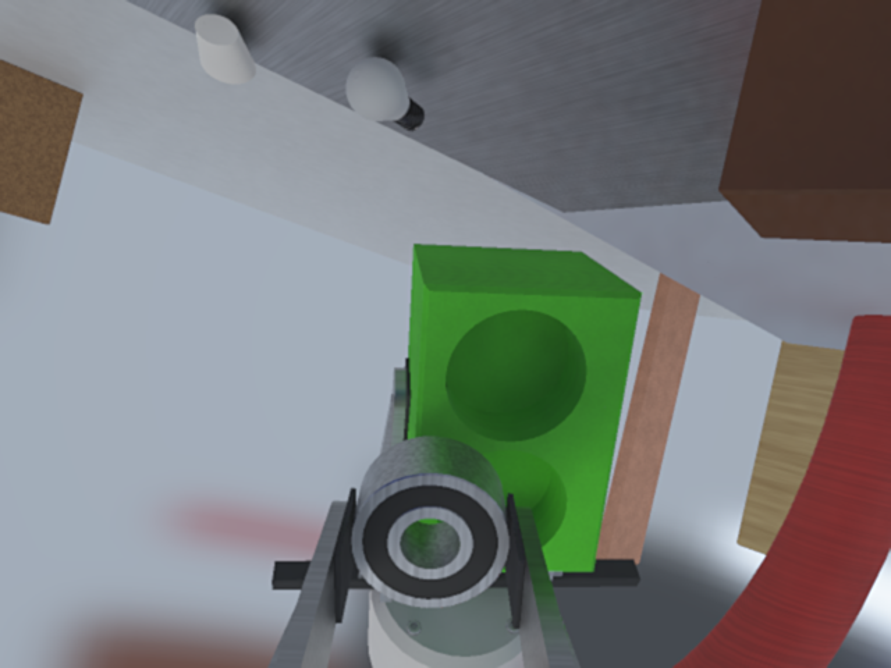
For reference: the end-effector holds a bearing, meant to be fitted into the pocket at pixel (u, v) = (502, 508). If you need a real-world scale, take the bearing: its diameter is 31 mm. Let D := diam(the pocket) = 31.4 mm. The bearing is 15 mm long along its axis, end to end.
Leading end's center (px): (431, 500)
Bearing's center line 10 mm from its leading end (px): (430, 528)
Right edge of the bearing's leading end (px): (502, 488)
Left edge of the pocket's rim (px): (437, 523)
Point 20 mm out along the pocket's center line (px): (519, 564)
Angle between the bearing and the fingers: 0 deg
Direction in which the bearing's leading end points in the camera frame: [0.01, -0.33, 0.94]
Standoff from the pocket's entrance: 9.7 mm
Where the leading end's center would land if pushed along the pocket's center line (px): (428, 476)
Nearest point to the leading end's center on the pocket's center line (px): (509, 533)
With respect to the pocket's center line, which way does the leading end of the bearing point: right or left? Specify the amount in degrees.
5 deg right
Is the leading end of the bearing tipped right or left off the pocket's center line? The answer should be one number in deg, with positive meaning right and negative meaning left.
5
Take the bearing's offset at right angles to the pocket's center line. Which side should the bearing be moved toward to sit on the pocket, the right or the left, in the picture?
right
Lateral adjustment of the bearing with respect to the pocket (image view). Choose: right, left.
Right
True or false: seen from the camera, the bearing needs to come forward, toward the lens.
False
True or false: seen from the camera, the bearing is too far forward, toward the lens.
True
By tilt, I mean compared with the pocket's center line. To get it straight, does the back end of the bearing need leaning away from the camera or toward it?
Away from the camera
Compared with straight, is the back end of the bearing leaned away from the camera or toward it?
Toward the camera
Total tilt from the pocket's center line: 5 deg
